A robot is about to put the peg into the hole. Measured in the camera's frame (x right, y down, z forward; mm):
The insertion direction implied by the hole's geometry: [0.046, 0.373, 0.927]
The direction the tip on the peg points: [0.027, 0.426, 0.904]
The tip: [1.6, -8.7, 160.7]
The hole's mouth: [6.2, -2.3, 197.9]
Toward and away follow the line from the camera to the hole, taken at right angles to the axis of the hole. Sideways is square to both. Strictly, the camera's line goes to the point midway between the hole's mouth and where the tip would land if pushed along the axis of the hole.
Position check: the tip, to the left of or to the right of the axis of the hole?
left

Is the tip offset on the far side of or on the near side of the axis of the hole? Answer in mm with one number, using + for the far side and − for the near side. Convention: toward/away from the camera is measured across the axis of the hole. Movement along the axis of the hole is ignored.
-7.8

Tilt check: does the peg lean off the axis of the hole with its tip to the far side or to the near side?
near side

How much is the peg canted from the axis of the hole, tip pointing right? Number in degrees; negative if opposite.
-1.3
